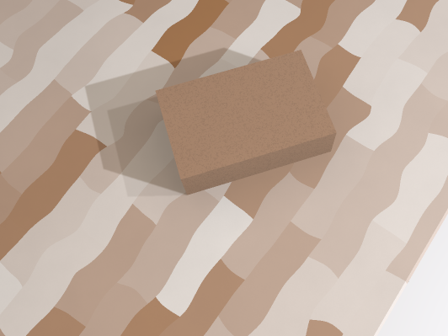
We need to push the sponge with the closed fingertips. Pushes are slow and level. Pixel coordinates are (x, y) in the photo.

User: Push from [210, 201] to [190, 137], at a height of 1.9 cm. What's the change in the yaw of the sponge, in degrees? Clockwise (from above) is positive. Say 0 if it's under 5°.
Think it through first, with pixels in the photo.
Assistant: In the photo, it goes mostly up.
The center of mass is at [244, 121].
The push's line passes left of the center of mass.
Pushing up, left of the center of mass, turns it clockwise.
Answer: 30
